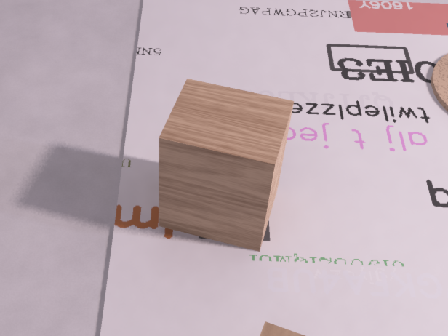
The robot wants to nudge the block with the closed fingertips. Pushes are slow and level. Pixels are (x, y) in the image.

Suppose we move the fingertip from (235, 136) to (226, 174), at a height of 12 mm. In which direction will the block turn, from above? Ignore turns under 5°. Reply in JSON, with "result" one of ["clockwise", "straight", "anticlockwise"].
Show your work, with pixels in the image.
In the image, it goes mostly down.
The center of mass is at (223, 166). Projected to the push's height, it's at (221, 193).
The push's line passes through the center of mass.
Pushing down, through the center of mass, slides it with almost no turn.
Answer: {"result": "straight"}
